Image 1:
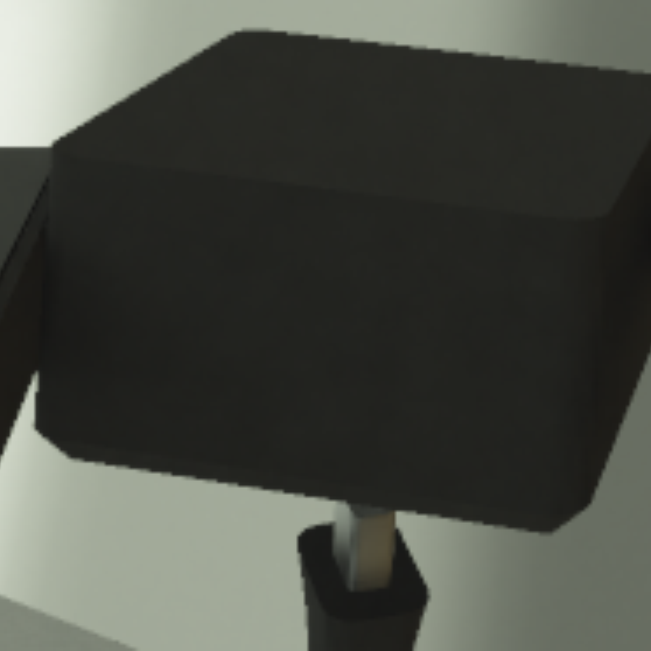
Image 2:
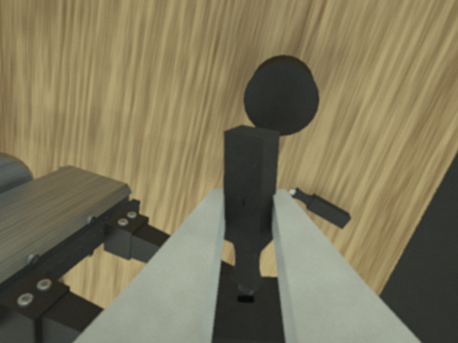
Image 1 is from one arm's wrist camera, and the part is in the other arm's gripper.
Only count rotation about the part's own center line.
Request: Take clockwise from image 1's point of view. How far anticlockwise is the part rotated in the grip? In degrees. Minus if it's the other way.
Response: 31.7
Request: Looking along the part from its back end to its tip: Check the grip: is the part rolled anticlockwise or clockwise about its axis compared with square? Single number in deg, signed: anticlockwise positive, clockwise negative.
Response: -31.7
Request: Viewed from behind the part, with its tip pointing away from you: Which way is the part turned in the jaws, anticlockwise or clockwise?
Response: clockwise
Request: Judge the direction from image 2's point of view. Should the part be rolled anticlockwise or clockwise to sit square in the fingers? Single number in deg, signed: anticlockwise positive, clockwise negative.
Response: 31.7
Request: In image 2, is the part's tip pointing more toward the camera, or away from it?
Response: away
